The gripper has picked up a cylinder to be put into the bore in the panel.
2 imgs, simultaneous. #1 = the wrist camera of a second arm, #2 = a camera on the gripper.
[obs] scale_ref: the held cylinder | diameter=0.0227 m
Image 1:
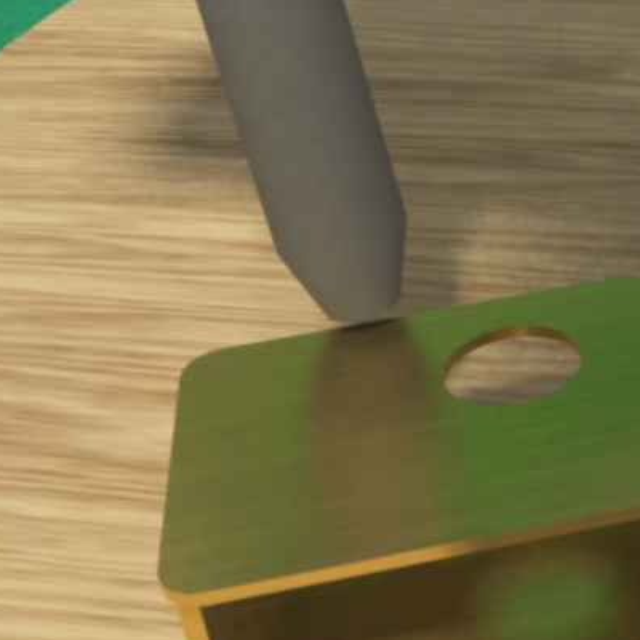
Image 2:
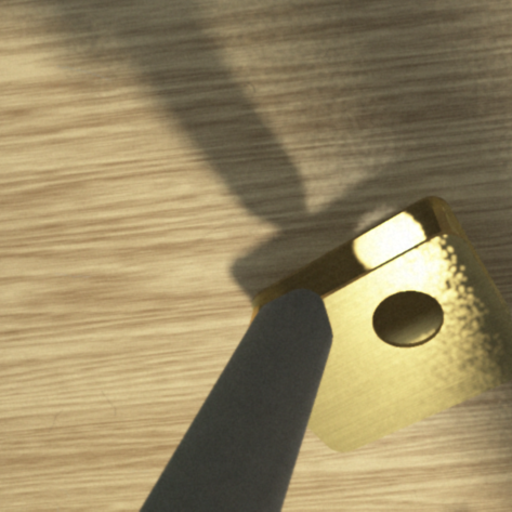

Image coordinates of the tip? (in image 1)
[364, 304]
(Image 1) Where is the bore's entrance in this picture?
[512, 364]
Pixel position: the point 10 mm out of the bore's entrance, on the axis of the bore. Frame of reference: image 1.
[504, 312]
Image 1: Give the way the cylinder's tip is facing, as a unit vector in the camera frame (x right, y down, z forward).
[0.21, 0.92, 0.34]
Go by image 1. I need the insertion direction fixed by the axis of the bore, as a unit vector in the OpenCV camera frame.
[0.09, 0.89, 0.46]
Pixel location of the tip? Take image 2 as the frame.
[304, 307]
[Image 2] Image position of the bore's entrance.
[407, 320]
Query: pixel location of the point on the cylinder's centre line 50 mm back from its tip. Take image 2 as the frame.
[249, 432]
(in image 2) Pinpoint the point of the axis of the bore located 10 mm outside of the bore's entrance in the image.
[411, 340]
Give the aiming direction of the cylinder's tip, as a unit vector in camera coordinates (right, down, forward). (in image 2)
[0.12, -0.44, 0.89]
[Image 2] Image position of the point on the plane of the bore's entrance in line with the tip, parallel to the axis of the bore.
[305, 302]
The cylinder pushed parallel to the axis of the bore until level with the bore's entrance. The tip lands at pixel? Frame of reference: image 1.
[366, 316]
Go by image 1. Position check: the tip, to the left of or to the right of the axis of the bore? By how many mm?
left, 22.5 mm
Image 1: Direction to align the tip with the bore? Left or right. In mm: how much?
right, 22.5 mm
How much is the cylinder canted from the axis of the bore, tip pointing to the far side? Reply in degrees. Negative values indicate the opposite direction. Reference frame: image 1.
-8.5
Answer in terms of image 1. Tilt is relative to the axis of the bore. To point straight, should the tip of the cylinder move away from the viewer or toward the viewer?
away
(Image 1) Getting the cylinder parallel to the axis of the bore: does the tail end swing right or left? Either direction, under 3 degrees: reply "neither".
right
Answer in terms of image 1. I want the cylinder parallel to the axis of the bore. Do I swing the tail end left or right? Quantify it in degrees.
right, 5.3 degrees
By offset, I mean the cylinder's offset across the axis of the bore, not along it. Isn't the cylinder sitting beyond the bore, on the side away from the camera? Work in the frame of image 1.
Yes
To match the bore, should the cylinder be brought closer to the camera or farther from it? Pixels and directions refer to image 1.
Closer
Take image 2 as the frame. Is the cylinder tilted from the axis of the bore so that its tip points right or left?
right
